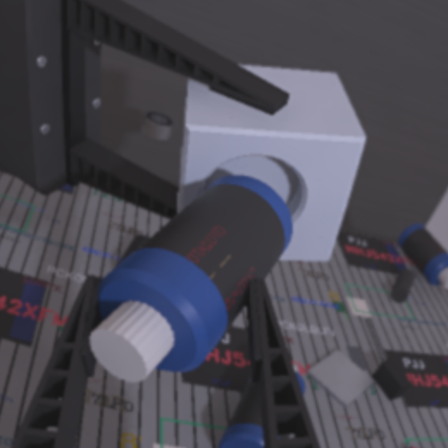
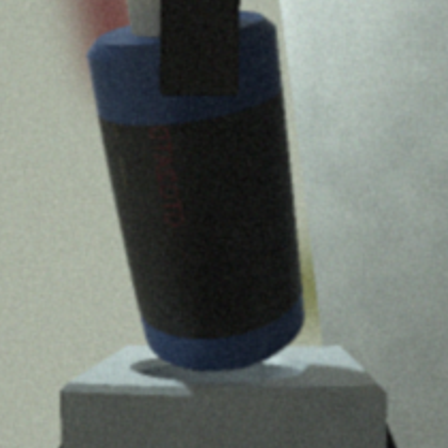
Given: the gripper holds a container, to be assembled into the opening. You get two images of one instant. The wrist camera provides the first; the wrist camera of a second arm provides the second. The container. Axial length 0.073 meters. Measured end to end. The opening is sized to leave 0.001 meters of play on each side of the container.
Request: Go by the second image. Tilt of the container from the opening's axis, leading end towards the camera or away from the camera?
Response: Away
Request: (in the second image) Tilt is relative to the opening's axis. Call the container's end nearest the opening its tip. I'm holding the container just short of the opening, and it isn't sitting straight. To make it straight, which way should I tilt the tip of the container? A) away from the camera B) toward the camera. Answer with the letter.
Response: B
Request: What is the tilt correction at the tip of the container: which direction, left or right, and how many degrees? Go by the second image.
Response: Left, 8°
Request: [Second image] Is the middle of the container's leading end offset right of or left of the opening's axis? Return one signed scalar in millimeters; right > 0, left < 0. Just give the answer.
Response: 1.0
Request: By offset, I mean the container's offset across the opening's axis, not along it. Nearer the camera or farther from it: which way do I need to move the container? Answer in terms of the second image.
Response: Farther from it.
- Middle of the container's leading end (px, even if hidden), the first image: (248, 217)
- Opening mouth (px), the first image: (252, 199)
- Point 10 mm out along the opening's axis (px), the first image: (254, 218)
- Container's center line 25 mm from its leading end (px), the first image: (213, 255)
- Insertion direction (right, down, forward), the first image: [-0.01, -0.45, 0.89]
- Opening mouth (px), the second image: (220, 366)
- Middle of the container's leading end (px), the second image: (225, 329)
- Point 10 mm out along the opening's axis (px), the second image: (220, 318)
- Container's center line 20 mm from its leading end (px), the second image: (211, 242)
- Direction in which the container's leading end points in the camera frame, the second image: [0.11, 0.92, 0.39]
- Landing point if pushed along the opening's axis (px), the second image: (225, 367)
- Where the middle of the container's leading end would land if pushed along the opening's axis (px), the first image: (247, 201)
